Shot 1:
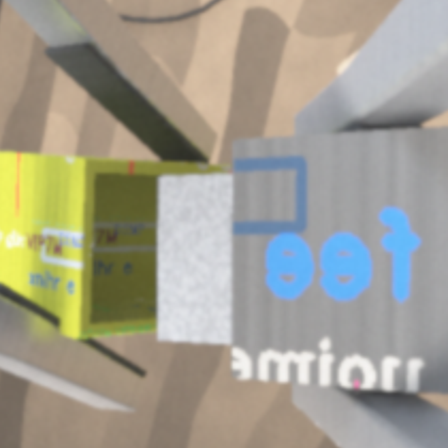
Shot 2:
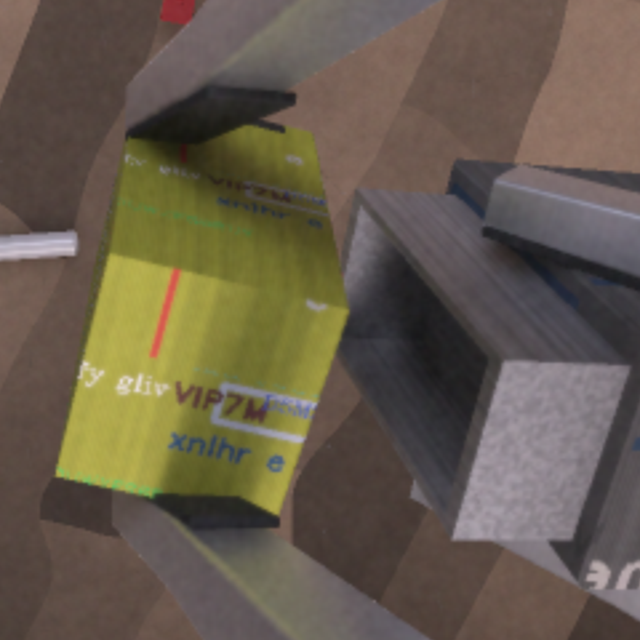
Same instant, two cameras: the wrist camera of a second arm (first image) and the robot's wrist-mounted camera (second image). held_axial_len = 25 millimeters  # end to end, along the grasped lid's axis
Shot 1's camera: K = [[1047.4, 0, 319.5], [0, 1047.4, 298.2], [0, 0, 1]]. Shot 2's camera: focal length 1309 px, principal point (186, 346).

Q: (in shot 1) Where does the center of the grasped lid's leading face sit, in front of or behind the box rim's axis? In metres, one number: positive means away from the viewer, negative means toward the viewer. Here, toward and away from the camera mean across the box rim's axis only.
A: 0.005
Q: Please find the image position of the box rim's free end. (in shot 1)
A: (257, 259)
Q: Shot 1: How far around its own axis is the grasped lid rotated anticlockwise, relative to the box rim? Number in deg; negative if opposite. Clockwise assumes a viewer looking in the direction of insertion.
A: -2
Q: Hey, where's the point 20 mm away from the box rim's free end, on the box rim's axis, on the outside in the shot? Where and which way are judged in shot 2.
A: (243, 339)
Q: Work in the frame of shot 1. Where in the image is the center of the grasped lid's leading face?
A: (215, 246)
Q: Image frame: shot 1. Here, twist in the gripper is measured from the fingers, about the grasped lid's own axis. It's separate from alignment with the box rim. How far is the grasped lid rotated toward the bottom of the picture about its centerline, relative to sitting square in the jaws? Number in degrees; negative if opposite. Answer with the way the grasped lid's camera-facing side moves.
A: 27
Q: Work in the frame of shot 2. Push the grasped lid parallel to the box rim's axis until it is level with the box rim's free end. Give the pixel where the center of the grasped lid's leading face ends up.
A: (388, 311)
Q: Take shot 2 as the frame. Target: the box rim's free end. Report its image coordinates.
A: (398, 346)
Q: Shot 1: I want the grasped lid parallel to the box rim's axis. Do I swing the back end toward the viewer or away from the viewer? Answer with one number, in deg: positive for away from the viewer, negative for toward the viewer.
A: -12
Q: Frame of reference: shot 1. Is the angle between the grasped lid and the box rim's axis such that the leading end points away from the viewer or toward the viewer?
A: Toward
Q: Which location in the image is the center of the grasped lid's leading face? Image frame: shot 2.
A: (297, 307)
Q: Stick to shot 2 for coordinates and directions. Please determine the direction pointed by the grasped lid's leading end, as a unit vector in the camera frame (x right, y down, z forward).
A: [0.97, 0.22, 0.10]
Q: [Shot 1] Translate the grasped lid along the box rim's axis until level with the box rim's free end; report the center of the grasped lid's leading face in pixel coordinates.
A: (275, 246)
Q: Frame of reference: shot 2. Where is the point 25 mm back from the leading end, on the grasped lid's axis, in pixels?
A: (100, 261)
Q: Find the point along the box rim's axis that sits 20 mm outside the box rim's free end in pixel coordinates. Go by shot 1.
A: (159, 258)
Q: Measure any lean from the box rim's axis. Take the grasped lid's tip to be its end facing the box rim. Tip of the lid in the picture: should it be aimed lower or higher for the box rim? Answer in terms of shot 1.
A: higher
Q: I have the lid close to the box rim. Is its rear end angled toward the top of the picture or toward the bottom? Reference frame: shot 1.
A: Top
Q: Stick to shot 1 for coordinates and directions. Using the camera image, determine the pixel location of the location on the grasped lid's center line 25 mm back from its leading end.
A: (126, 233)
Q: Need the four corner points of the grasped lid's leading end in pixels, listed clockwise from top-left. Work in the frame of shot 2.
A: (314, 132), (350, 310), (276, 523), (260, 305)
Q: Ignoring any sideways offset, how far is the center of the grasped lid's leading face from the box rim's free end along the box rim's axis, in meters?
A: 0.012 m
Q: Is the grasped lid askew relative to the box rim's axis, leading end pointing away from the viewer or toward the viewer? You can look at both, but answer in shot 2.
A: Toward
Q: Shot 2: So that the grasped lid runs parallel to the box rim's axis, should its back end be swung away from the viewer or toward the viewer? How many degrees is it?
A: Toward, 9°
